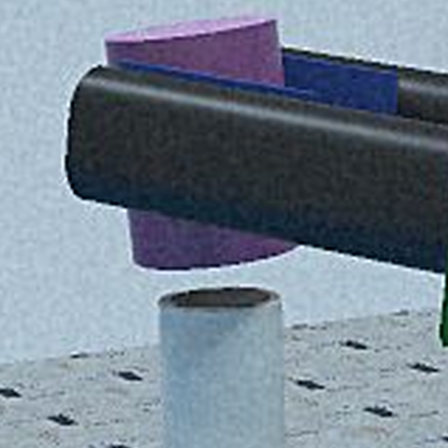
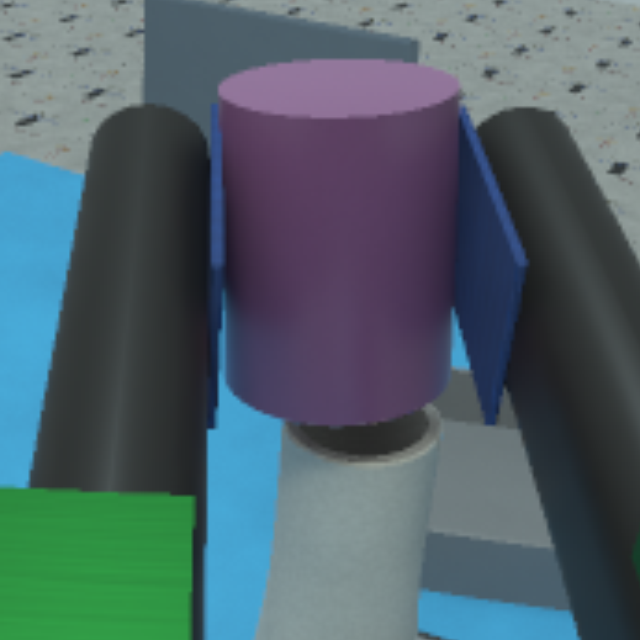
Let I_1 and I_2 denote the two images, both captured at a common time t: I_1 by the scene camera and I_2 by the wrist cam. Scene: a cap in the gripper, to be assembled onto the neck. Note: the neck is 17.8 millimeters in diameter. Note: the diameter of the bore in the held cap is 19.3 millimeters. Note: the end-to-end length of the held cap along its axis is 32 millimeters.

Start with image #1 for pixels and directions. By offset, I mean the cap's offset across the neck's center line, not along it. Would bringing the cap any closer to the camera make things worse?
Yes
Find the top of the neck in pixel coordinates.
(220, 297)
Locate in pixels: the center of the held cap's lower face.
(218, 252)
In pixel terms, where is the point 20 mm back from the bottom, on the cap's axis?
(200, 112)
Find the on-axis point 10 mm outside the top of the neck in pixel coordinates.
(218, 228)
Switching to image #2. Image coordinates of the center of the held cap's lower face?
(337, 372)
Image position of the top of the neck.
(363, 419)
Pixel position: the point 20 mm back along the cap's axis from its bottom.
(339, 198)
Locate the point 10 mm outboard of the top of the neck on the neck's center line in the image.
(370, 342)
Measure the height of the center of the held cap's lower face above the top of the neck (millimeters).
7.3 mm
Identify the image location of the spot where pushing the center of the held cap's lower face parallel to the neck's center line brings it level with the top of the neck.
(332, 428)
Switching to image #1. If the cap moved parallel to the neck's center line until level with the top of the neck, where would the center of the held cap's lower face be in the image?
(219, 302)
